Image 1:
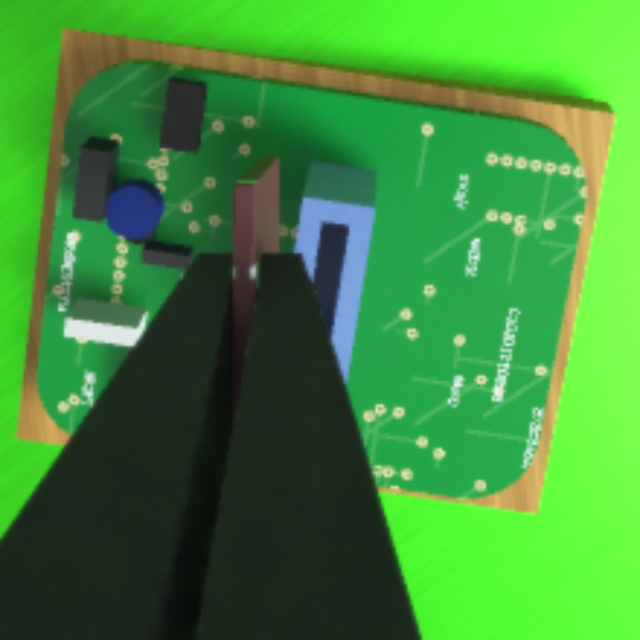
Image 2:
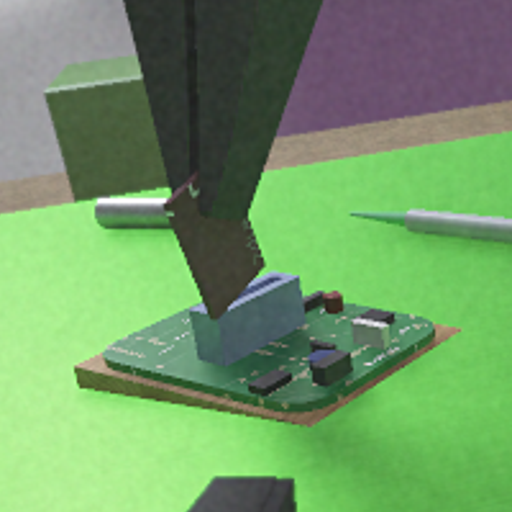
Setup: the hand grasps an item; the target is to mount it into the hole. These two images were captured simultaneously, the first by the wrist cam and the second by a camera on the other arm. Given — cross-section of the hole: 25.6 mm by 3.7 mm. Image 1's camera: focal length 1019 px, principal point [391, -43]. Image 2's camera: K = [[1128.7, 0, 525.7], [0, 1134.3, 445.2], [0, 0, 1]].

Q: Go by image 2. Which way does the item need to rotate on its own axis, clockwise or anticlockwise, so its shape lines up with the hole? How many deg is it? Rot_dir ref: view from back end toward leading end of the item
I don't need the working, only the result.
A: Clockwise, 9°
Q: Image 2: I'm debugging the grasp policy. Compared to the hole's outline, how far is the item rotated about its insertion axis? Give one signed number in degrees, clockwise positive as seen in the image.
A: -9°
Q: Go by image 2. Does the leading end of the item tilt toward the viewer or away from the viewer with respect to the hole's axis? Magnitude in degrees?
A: Away, 11°
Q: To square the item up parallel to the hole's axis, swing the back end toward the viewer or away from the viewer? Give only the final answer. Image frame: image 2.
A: Away
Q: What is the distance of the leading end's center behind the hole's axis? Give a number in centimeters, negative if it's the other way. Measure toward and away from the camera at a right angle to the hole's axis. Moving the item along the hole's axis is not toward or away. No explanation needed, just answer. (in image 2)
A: -1.23
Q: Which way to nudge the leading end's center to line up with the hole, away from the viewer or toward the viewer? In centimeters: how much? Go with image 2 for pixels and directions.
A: Away, 1.23 cm
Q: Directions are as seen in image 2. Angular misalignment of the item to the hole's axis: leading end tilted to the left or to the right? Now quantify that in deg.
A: Right, 10°
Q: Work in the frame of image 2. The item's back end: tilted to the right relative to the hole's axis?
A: No
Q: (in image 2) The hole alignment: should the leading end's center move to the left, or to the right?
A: Right
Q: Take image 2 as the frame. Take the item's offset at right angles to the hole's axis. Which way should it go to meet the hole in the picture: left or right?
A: Right
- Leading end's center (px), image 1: [270, 251]
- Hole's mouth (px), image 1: [321, 314]
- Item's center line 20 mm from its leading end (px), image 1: [255, 284]
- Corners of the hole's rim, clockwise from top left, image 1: [321, 221], [350, 225], [321, 404], [293, 400]
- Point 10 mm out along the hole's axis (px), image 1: [315, 353]
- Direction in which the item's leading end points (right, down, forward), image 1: [-0.03, 0.11, 0.99]
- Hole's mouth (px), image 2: [246, 292]
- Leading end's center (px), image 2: [239, 292]
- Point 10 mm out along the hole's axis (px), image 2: [239, 255]
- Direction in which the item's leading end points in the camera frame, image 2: [0.16, 0.74, 0.65]
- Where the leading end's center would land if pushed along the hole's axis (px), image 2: [242, 309]
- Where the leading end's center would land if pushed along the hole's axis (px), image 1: [274, 236]
